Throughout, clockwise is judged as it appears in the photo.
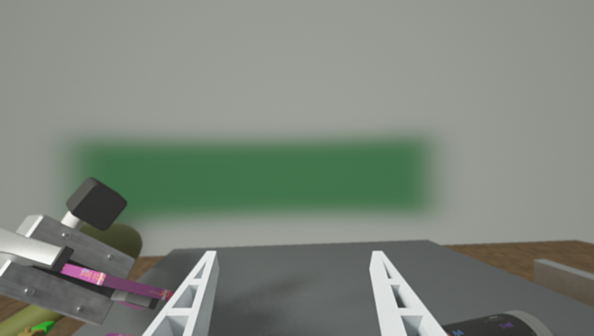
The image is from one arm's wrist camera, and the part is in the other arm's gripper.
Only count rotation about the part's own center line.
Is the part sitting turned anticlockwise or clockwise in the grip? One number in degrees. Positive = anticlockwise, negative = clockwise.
7.8
